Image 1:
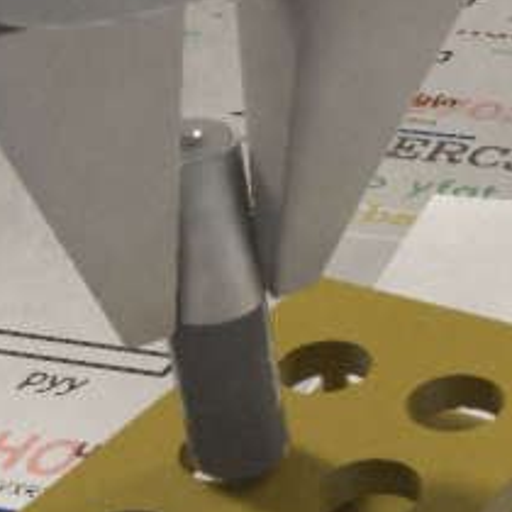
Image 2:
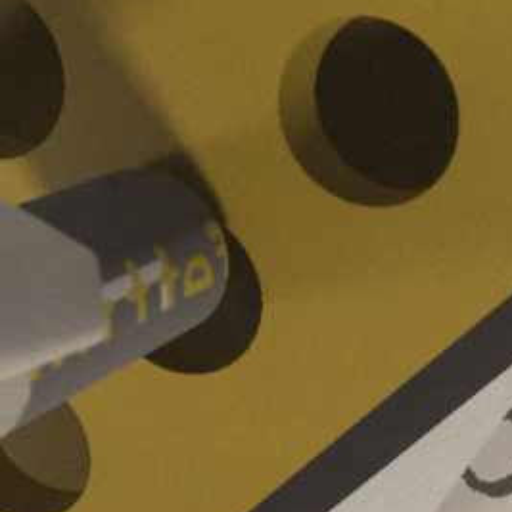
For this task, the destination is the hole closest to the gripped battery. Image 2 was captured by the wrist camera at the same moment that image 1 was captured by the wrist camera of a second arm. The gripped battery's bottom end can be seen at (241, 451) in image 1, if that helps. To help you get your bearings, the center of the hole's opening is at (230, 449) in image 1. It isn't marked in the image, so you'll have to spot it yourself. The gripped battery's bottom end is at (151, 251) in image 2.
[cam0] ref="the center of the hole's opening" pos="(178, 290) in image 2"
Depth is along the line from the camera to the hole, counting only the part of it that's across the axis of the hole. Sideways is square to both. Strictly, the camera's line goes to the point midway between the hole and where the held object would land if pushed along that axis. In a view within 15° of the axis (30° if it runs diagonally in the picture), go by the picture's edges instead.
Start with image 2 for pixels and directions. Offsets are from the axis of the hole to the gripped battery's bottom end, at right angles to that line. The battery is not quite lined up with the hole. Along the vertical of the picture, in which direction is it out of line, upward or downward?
Upward
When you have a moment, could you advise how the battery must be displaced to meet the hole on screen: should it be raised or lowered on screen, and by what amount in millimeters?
Lowered, 3.9 mm
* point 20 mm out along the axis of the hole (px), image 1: (209, 335)
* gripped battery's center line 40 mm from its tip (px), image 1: (195, 208)
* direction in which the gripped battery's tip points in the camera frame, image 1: [0.01, 0.83, 0.56]
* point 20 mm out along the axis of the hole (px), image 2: (32, 366)
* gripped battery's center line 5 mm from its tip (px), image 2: (117, 267)
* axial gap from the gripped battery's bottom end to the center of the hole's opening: 1.8 mm
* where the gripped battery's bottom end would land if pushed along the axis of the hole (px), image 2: (163, 246)
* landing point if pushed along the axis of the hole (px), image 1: (243, 461)
